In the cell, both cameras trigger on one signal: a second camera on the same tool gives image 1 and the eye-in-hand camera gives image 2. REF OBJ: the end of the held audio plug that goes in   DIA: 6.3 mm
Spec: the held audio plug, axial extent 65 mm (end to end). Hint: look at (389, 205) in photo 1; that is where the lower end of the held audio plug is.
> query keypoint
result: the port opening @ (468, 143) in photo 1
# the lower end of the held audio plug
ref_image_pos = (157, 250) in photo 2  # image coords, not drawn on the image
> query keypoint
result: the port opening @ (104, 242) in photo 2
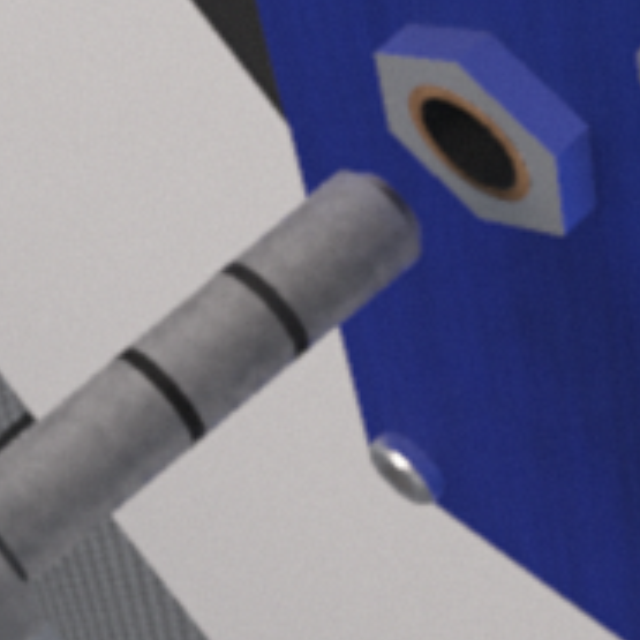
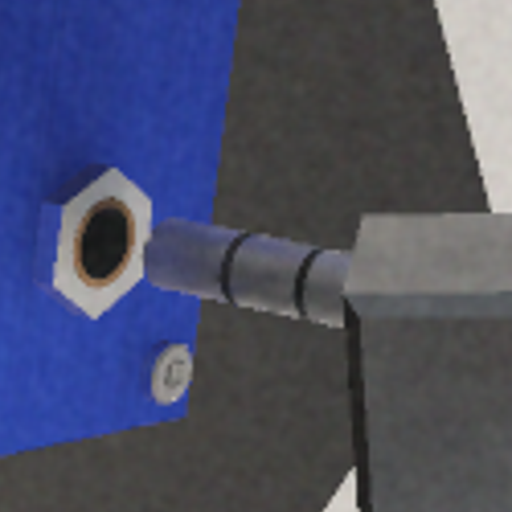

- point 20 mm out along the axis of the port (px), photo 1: (210, 379)
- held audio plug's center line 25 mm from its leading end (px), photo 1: (47, 490)
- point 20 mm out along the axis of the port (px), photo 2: (283, 282)
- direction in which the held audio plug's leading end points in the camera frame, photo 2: [-0.90, -0.13, 0.41]
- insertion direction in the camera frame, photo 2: [-0.88, -0.13, 0.45]
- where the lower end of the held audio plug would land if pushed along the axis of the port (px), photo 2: (109, 239)
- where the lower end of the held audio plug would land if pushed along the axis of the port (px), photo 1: (460, 141)

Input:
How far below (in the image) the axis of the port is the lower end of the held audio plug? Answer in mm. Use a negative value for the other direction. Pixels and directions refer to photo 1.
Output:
-0.4

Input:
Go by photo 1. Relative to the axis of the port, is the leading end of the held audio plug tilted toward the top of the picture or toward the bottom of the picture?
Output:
down

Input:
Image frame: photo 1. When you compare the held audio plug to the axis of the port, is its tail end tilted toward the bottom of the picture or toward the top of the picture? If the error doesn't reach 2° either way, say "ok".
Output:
up

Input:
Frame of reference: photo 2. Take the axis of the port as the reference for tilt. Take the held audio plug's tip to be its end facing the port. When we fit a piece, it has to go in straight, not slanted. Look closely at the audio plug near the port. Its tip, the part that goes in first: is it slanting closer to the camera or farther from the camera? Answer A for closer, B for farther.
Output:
A

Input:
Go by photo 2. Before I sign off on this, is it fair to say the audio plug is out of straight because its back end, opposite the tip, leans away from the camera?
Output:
Yes
